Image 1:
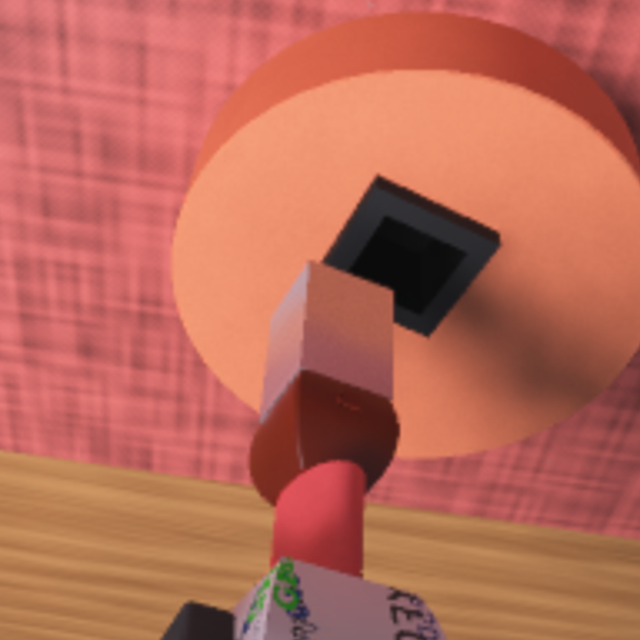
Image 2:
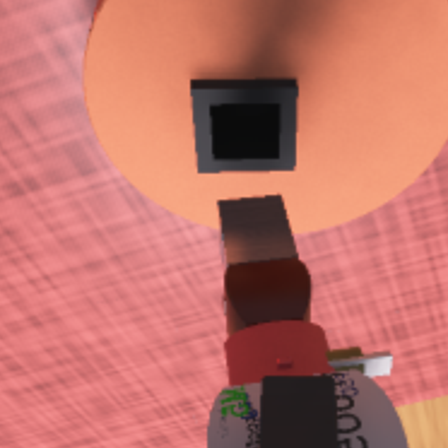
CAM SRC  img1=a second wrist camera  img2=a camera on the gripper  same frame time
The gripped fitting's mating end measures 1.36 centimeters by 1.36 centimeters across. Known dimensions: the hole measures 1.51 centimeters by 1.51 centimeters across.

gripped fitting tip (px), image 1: x=331, y=301
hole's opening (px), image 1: x=403, y=267
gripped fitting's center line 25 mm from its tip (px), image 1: x=322, y=439
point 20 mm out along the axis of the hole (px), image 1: x=401, y=348
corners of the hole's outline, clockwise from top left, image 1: x=385, y=214, x=468, y=252, x=420, y=315, x=341, y=280
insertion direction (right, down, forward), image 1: [0.08, -0.66, 0.74]
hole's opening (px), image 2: x=245, y=132
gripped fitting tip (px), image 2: x=249, y=221
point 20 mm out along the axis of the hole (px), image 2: x=247, y=192
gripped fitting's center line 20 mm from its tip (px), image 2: x=263, y=285
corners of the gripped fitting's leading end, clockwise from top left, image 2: x=218, y=200, x=279, y=194, x=279, y=240, x=221, y=247
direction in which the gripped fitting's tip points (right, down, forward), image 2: [-0.18, -0.61, 0.77]
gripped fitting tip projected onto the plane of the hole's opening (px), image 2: x=248, y=174
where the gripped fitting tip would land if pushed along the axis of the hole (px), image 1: x=338, y=239
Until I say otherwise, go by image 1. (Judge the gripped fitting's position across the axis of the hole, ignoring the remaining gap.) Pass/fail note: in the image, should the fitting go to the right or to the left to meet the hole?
To the right
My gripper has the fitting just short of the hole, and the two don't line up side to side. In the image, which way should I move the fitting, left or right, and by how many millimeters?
Right, 11 mm
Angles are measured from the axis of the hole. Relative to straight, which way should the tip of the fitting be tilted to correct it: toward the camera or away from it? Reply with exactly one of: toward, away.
away
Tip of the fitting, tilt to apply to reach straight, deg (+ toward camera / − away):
-8°
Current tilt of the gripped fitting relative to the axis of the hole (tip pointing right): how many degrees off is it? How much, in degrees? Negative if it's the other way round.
-1
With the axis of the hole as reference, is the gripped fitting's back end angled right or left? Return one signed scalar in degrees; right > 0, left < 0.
+1
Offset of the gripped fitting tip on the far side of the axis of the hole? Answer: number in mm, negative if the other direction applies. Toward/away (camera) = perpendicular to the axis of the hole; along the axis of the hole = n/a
-5
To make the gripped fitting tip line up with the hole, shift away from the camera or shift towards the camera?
away
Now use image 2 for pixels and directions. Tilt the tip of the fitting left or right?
Right
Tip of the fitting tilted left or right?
Left
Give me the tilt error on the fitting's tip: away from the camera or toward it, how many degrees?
Away from the camera, 4°
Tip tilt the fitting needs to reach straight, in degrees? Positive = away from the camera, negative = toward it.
-4°
